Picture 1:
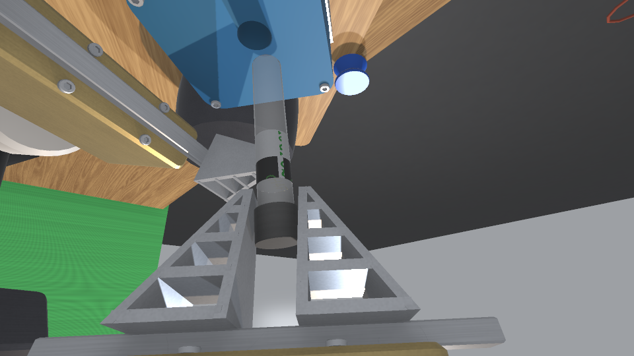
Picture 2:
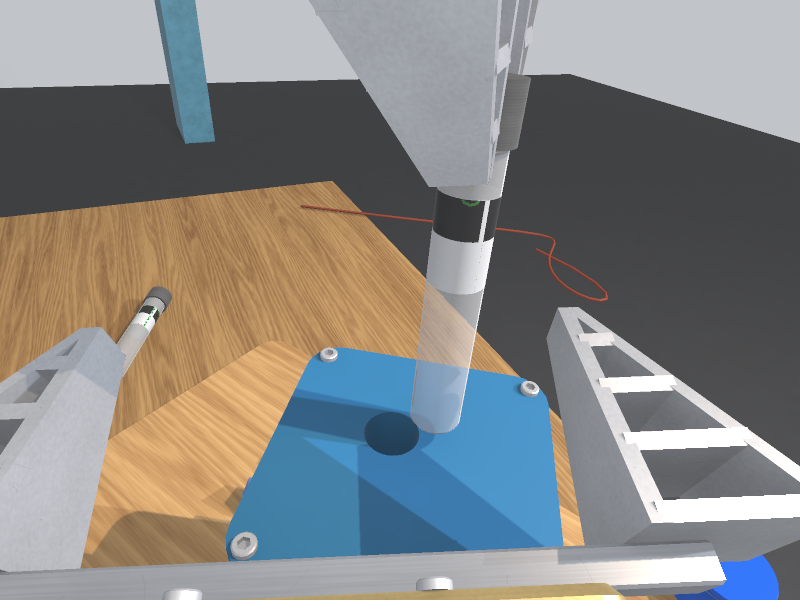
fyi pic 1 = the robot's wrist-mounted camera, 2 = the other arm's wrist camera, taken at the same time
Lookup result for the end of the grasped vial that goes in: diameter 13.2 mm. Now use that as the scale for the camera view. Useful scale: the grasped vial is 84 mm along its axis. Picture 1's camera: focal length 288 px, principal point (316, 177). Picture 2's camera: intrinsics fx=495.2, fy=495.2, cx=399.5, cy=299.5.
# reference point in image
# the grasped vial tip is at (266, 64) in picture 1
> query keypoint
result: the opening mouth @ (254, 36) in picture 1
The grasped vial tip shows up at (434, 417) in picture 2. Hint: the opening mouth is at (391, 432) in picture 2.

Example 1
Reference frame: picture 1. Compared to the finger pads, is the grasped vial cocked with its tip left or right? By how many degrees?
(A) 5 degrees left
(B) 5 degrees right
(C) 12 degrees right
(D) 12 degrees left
A
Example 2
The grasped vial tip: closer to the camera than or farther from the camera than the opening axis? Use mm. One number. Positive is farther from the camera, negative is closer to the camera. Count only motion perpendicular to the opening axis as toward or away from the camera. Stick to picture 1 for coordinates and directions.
9.2
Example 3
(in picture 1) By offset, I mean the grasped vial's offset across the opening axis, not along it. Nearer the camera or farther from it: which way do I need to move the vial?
Nearer the camera.
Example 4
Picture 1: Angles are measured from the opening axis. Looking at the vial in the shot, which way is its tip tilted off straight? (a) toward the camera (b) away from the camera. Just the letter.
b
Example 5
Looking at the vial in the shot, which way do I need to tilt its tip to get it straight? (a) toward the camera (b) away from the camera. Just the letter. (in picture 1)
a
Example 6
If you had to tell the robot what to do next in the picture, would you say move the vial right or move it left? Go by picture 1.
I'd say move it left.
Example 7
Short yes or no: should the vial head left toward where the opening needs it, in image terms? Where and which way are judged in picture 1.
Yes
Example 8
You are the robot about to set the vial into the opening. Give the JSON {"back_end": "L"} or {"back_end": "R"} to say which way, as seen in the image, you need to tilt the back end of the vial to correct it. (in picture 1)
{"back_end": "L"}
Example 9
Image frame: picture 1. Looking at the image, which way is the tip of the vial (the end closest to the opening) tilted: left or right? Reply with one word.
left
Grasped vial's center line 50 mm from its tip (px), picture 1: (272, 157)
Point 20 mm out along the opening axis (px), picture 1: (252, 70)
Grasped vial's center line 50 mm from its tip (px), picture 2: (460, 245)
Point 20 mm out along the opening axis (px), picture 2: (396, 379)
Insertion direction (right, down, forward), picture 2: [-0.07, 0.82, 0.57]
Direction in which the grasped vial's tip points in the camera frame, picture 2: [-0.08, 0.86, 0.50]
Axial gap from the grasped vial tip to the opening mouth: 6.5 mm
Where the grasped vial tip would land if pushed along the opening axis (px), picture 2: (431, 434)
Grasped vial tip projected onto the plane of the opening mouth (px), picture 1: (266, 54)
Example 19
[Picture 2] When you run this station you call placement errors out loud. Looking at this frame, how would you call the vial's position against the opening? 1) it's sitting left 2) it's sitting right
2
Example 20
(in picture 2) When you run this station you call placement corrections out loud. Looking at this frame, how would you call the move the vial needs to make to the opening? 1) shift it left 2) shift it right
1
